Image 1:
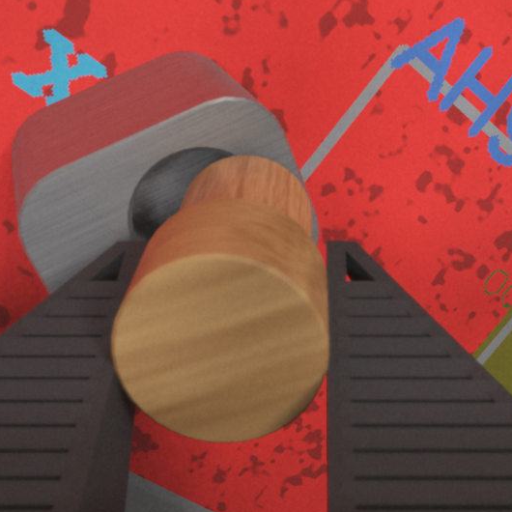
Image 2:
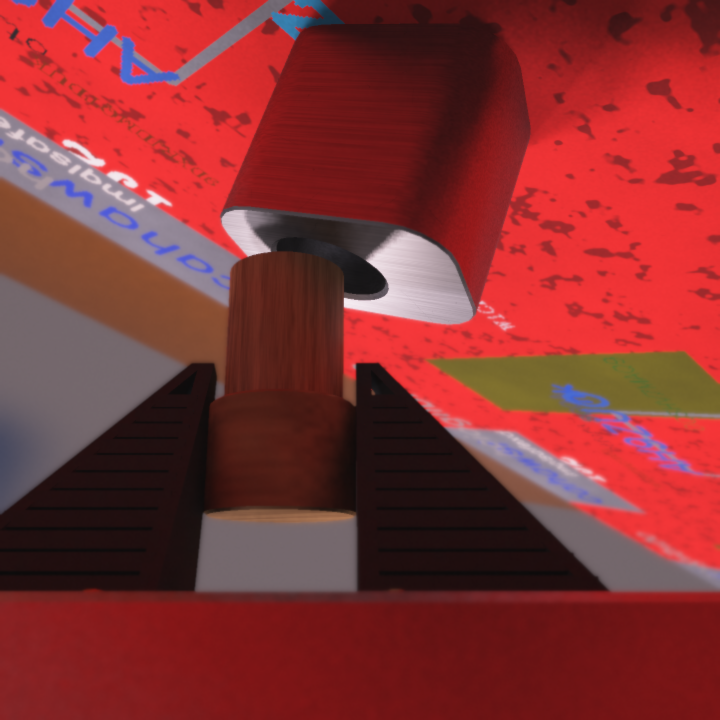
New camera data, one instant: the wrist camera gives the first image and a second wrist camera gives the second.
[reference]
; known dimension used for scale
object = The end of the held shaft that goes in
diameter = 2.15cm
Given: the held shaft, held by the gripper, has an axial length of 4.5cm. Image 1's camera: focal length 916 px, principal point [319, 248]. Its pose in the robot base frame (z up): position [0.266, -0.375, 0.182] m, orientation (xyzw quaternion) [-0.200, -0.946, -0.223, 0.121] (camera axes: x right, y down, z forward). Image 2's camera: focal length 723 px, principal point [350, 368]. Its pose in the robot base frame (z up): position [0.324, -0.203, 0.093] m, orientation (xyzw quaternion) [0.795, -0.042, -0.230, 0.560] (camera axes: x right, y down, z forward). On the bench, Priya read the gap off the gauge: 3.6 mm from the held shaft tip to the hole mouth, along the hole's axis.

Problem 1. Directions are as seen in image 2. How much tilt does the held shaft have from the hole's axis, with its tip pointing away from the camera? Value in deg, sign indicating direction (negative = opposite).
4

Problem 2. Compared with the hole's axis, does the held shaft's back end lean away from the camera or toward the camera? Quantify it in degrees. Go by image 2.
4 deg toward

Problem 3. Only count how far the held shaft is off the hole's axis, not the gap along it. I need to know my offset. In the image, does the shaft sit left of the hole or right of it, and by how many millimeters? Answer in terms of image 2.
Left of it, 7 mm

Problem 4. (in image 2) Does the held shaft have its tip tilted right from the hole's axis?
no

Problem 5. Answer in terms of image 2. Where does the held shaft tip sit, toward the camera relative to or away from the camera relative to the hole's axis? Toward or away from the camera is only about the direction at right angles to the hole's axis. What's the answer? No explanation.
away

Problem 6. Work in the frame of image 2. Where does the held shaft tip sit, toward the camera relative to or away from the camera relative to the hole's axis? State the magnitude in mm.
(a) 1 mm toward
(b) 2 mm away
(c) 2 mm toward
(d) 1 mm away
b
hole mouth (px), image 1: [199, 215]
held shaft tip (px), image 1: [246, 217]
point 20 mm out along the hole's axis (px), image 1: [227, 262]
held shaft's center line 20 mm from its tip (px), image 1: [237, 268]
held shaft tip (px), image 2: [287, 276]
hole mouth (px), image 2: [329, 270]
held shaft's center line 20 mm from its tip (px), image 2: [284, 377]
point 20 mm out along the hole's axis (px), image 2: [293, 366]
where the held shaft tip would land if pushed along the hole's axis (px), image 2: [293, 260]
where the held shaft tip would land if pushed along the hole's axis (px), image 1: [241, 210]

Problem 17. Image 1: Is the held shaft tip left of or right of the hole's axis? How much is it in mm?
7 mm right
